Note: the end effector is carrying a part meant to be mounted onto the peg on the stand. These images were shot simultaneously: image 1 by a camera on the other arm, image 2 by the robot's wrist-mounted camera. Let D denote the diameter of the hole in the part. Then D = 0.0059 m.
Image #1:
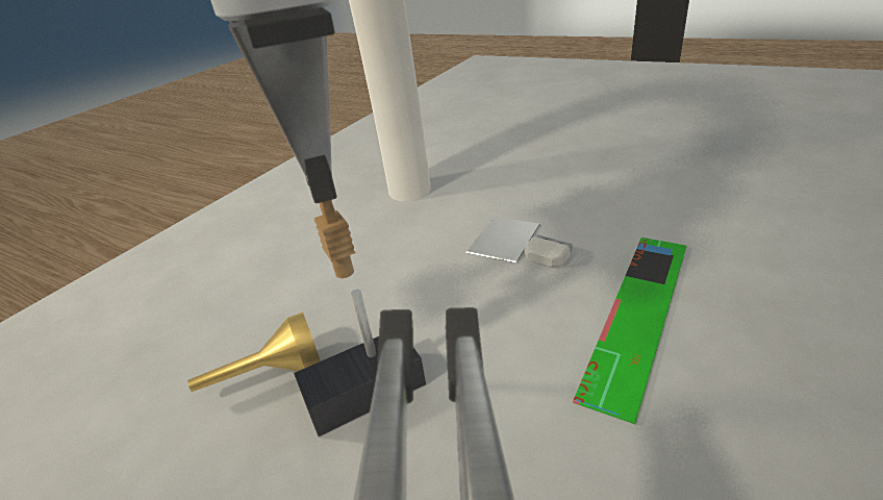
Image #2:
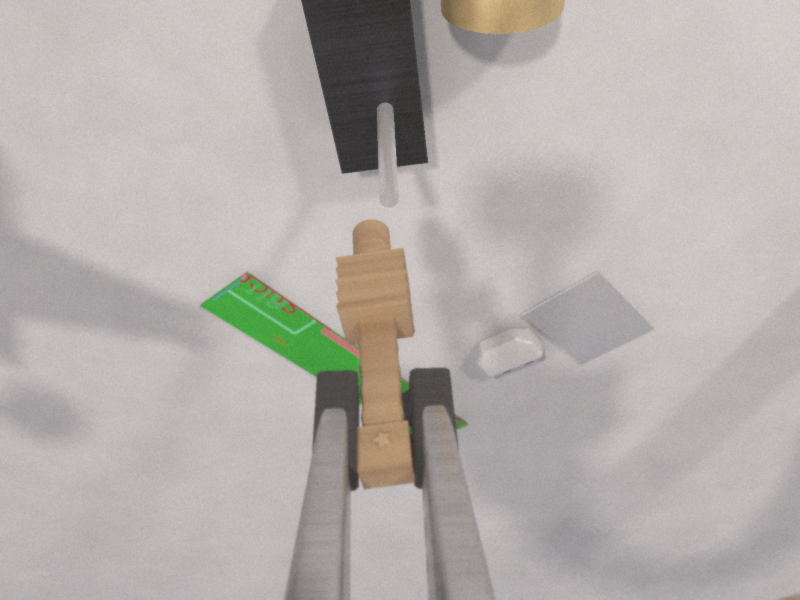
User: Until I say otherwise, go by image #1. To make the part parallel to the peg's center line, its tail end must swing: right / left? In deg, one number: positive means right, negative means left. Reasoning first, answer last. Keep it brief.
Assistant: Leading end at (344,273)
30 mm back along its center line: (330,221)
If it were straight, that would be at (331,222)
The difference has a component of 0.4 px left
At about 2.16 px/mm, that's 0.4 / 2.16 = 0.2 mm
Its tail end leans asin(0.2 / 30) = 0° that way
Answer: 0
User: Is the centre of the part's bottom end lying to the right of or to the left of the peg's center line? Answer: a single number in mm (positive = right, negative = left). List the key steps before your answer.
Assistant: Leading end at (344,273), peg at (356,292)
Gap along the axis ≈ 17.5 mm
Pushed straight on, it lands at (351,299)
Its miss has a component of 5.8 px left
Scale that way ≈ 1.92 px/mm
Offset = 5.8 / 1.92 = 3.0 mm
Answer: -3.0
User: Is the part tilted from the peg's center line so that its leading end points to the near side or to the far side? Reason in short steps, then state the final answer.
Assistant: If it were straight, the part would be seen about 55° from end-on
It's seen about 58° from end-on
Its tail end leans 58 - 55 = 3° to the far side, so its leading end points to the near side
Answer: Near side
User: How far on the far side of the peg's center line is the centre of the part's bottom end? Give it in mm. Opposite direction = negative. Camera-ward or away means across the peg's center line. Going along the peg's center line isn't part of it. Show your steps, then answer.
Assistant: Image #1: leading end at (344,273), peg at (356,292)
Image #2: leading end at (370,232), peg at (388,199)
Let g be the gap along the axis, d the offset away from image #1's camera, and s the offset to the right in image #1
s ≈ -3.0 mm
In image #1 it looks 10.8 mm out along the axis: 0.8 g + 0.6 d = 10.8
In image #2 it looks -5.0 mm across the axis (right is positive): 1.0 d - 0.09 s = -5.0
Solving: g = 17.5 mm, d = -5.3 mm
Answer: -5.3
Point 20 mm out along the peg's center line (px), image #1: (348,262)
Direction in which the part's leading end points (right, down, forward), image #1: [0.12, 0.84, 0.53]
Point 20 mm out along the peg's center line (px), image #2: (391,248)
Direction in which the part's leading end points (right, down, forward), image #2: [-0.08, -0.73, 0.68]
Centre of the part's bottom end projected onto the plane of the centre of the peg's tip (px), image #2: (370,190)
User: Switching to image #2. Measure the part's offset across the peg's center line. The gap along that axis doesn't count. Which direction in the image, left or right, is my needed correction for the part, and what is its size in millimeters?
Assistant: Right, 5.0 mm
